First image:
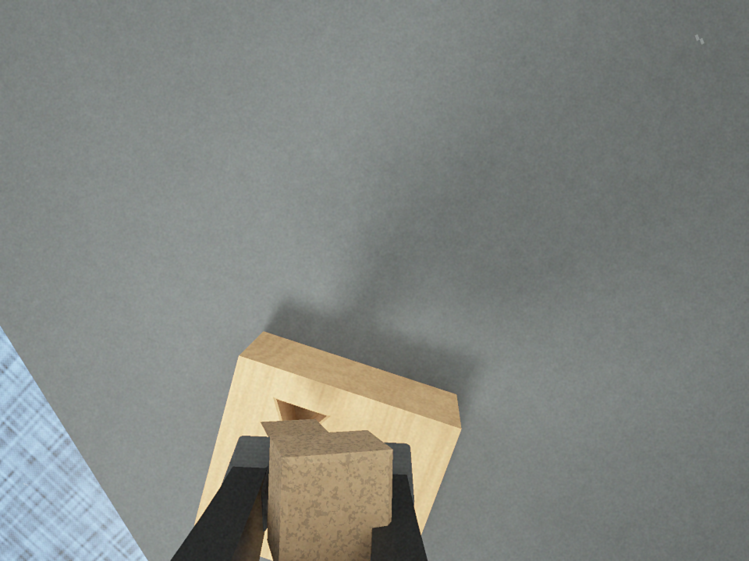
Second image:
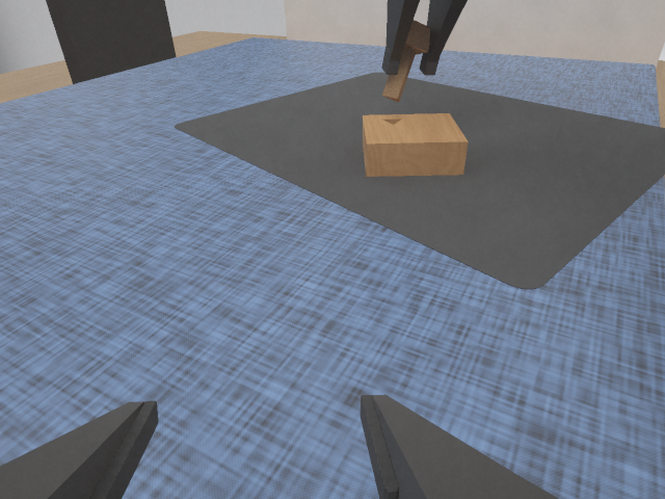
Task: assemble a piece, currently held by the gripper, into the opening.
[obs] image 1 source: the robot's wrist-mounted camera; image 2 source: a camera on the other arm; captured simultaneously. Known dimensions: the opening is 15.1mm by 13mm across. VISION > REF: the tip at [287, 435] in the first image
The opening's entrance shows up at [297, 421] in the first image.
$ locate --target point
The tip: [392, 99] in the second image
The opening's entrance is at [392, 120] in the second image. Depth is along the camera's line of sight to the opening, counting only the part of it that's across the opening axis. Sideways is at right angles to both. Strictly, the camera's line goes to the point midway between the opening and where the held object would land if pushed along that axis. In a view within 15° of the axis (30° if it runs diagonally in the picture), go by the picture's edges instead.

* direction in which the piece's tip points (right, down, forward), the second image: [-0.31, 0.93, 0.22]
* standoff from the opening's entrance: 14 mm
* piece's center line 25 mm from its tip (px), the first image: [307, 466]
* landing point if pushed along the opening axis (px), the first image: [300, 411]
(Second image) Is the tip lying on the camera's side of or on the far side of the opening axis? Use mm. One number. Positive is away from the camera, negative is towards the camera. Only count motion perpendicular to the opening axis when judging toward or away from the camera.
+3
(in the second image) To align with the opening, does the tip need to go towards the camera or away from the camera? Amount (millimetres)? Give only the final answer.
3 mm towards
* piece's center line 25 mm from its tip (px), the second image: [404, 63]
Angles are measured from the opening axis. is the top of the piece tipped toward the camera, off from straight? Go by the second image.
no
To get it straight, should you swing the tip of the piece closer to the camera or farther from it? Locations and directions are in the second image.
farther
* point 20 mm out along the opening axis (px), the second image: [393, 91]
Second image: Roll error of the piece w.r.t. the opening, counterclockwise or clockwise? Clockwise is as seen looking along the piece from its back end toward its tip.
counterclockwise
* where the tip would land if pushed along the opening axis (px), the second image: [391, 118]
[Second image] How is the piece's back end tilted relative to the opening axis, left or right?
right
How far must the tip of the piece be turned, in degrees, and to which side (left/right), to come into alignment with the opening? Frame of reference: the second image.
17 degrees, right
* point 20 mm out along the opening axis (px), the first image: [277, 459]
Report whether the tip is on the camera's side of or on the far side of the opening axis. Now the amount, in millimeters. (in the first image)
3 mm to the camera's side
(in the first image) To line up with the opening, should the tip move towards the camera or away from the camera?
away
